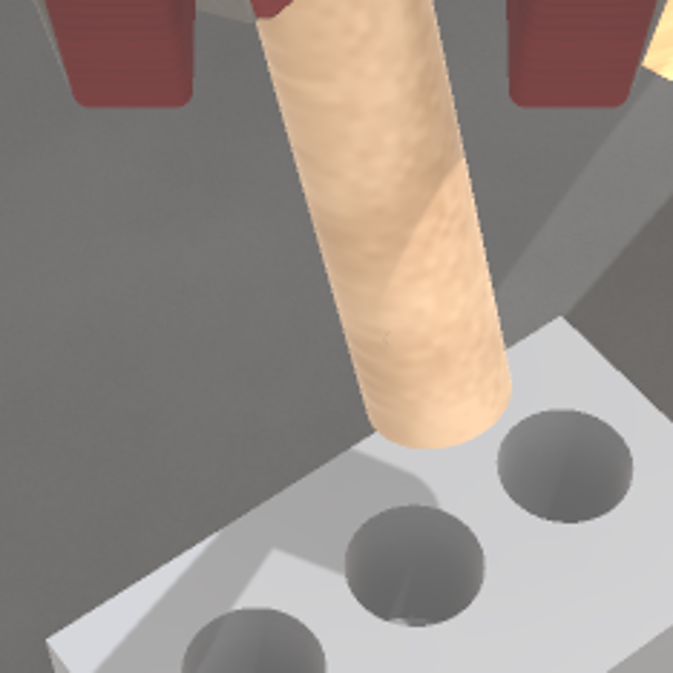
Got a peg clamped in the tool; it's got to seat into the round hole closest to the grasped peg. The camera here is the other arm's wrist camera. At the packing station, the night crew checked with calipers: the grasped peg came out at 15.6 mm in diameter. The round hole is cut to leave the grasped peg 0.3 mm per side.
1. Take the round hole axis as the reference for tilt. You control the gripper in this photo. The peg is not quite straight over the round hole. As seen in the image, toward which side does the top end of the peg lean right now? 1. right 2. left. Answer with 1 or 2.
2
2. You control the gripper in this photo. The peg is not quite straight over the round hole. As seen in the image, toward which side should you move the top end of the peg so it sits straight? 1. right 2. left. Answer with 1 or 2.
1
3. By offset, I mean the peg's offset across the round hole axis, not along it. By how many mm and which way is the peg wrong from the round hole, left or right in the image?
2 mm right
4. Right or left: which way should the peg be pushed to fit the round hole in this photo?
It should be pushed to the left.
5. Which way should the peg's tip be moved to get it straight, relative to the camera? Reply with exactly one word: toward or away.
away
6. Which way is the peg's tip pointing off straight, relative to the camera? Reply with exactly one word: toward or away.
toward
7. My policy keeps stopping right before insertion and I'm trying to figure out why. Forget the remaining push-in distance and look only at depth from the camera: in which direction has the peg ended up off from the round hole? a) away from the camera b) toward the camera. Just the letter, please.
a
